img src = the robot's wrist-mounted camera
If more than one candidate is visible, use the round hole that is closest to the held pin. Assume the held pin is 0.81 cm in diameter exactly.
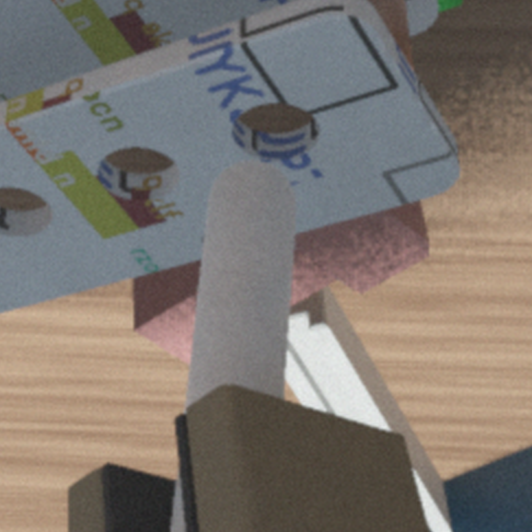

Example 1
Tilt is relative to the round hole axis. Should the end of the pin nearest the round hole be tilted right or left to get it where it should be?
left

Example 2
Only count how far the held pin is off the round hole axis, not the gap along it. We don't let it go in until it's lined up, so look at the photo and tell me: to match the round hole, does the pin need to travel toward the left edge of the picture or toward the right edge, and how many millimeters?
Toward the right edge, 2.0 mm

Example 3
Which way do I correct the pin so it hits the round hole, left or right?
right

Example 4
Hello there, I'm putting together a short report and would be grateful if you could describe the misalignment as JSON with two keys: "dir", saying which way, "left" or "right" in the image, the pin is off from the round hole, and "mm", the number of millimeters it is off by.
{"dir": "left", "mm": 2.0}

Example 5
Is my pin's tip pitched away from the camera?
No.

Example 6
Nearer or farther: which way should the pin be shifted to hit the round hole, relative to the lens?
Farther
